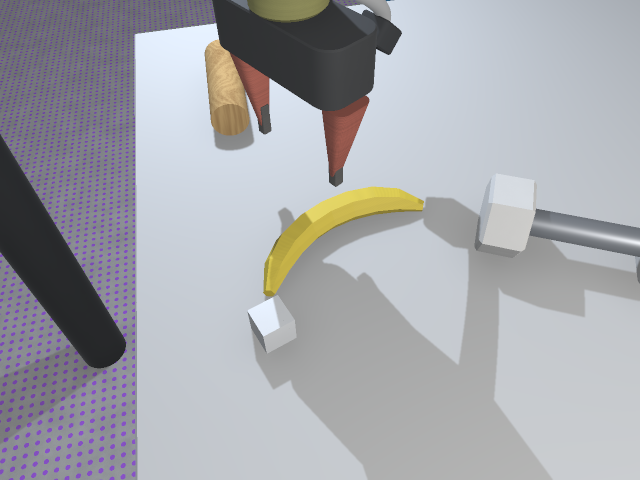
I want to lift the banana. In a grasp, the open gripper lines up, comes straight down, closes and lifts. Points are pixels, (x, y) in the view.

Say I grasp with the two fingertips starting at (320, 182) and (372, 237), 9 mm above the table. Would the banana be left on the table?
No
